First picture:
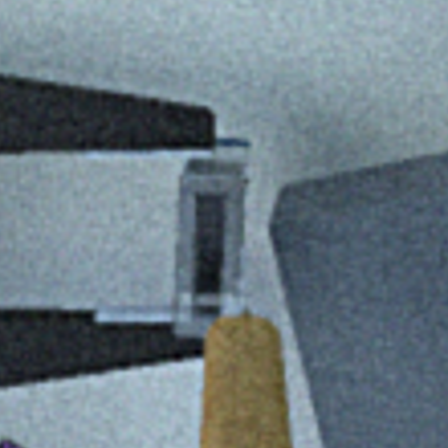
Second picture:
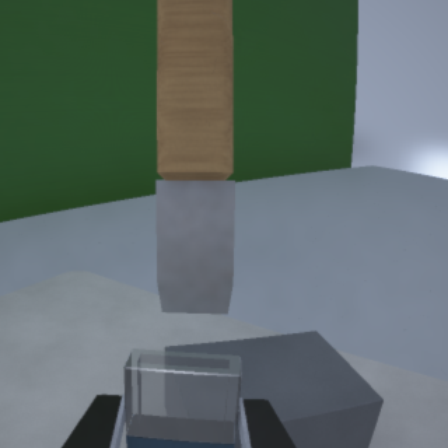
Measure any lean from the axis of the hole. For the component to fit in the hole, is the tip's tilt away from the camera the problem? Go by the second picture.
No
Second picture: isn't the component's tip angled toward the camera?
yes
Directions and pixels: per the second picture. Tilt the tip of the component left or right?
Left
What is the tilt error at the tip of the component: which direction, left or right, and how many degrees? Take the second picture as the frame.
Right, 2°
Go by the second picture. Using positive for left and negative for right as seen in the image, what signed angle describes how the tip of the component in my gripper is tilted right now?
-2°
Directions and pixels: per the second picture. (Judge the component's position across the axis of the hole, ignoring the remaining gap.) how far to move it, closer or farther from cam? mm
closer, 6 mm
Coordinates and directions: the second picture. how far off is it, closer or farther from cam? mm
farther, 6 mm
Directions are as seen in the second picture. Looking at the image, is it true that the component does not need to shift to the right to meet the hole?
Yes
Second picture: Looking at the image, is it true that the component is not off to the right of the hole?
No
